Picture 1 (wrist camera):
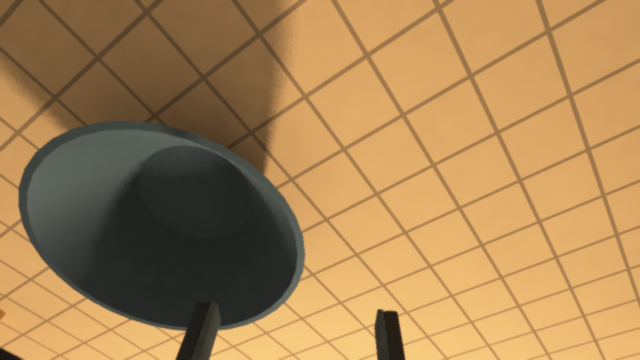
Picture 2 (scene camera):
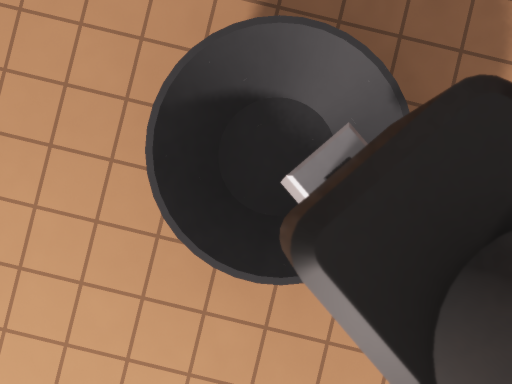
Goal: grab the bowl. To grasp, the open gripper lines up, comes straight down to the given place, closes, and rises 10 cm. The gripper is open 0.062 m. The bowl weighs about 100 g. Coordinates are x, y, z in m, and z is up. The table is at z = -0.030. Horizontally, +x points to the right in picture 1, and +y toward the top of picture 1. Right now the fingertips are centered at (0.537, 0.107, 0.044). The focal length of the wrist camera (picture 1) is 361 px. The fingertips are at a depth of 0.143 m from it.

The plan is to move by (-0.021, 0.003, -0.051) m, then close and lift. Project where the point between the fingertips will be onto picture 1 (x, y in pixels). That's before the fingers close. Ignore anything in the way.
(264, 223)

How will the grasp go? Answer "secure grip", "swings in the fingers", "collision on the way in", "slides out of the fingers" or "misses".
swings in the fingers
